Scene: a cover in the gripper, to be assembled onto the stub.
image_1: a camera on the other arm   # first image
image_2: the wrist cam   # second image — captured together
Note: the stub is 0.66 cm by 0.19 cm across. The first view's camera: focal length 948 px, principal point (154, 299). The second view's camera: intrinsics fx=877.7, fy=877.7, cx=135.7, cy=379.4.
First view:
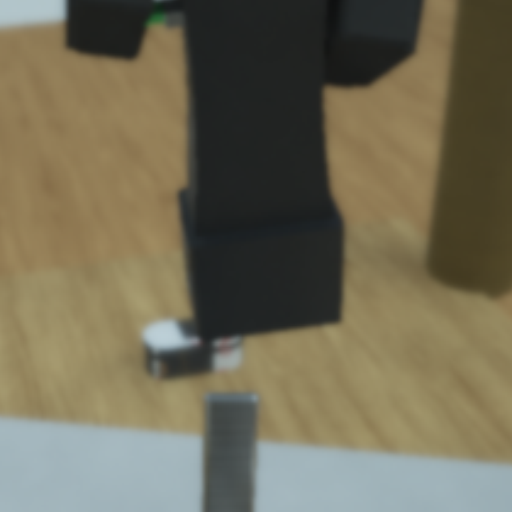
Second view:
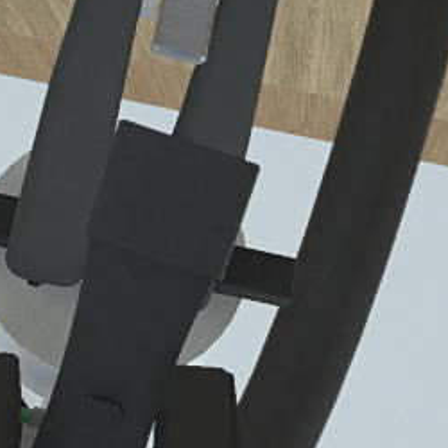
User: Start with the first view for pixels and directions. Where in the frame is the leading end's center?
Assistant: (261, 302)

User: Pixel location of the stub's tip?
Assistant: (231, 393)

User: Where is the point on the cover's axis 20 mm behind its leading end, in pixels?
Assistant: (255, 152)

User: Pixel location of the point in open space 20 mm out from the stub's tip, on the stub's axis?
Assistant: (236, 230)

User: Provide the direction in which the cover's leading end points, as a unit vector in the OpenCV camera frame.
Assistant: [0.10, 0.77, 0.62]

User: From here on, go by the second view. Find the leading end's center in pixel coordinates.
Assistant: (189, 147)

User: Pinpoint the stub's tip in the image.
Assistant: (177, 57)

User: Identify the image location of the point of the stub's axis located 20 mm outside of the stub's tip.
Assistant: (147, 215)

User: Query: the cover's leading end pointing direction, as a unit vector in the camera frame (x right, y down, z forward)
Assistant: [0.31, -0.94, -0.15]

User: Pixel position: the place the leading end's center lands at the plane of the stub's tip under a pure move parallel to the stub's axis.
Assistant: (205, 60)

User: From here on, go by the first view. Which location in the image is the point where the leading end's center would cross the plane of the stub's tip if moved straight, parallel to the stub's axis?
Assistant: (258, 390)

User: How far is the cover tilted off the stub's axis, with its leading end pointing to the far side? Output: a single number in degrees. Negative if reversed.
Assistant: 21

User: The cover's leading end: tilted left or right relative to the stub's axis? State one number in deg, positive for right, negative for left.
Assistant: 4

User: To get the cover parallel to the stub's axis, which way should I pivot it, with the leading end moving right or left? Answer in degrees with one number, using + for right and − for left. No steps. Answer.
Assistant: -4

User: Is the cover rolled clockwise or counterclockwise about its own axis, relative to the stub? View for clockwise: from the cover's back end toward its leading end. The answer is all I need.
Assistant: counterclockwise

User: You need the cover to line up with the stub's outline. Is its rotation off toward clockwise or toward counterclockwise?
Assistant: It's off toward counterclockwise.

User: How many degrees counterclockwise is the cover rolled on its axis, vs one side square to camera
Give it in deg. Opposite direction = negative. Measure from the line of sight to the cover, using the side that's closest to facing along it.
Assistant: 9

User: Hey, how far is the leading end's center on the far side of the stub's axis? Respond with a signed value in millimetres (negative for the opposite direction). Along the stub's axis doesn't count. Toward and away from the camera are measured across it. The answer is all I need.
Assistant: 1.2

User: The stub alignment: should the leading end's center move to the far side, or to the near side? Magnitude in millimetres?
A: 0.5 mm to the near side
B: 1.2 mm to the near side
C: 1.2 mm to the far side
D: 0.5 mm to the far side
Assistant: B

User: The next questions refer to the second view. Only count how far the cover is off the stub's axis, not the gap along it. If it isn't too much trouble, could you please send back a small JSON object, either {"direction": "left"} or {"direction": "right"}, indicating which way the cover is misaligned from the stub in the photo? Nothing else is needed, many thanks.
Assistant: {"direction": "right"}

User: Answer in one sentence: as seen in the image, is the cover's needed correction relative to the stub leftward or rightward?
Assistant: Its needed correction is leftward.
